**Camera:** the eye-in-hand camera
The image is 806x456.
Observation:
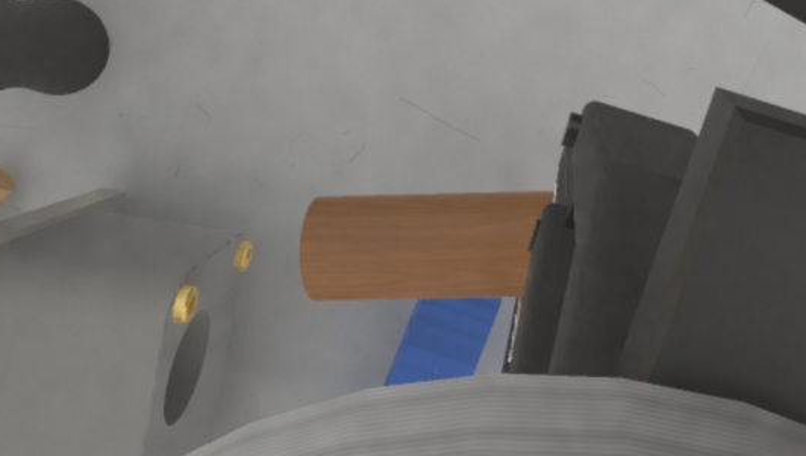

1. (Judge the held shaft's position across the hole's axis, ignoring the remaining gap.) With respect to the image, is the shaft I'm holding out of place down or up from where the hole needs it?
up
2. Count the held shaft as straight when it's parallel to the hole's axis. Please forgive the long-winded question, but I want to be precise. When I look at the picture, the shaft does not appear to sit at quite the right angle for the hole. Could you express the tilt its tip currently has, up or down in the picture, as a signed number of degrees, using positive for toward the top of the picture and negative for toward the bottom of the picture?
-9°
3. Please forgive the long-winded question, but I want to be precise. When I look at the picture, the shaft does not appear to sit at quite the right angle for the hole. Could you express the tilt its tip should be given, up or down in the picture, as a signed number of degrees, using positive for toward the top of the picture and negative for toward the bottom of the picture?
+9°
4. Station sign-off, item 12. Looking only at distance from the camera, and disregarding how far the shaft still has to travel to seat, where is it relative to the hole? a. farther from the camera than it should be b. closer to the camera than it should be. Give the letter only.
b
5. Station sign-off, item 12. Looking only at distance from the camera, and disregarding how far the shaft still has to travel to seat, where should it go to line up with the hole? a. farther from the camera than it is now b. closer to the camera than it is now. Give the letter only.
a
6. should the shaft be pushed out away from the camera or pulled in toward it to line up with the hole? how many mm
pushed out away from the camera, 12.7 mm
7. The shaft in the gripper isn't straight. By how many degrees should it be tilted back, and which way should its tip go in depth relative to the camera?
13°, tip toward the camera
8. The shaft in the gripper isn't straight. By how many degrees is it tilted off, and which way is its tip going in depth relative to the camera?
13°, tip away from the camera
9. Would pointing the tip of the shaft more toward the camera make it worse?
No
